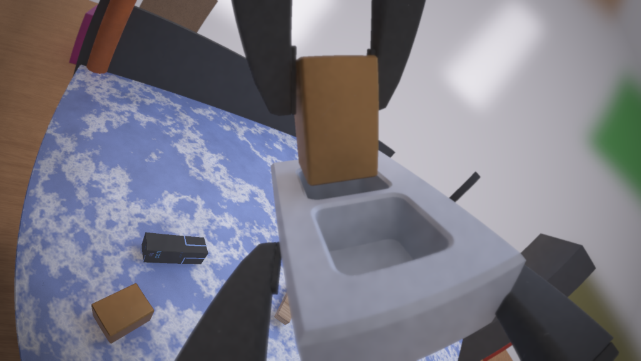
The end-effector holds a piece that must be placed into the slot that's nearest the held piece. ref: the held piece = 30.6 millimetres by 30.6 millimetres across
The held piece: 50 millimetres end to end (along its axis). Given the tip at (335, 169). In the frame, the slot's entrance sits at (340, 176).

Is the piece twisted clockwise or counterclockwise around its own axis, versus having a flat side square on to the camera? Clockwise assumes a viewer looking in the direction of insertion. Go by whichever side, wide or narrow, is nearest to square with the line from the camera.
counterclockwise
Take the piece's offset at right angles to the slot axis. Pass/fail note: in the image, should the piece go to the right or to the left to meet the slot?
To the right
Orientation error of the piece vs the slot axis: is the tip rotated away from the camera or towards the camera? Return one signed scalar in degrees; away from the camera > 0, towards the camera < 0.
0
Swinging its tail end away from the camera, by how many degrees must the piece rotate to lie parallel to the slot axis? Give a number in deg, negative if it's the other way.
0
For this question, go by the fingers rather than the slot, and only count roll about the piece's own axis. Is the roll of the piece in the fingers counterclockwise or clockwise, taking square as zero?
clockwise
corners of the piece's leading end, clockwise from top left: (300, 163), (353, 156), (376, 176), (310, 186)
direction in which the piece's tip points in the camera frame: [0.06, 0.91, 0.41]
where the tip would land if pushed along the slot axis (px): (335, 176)
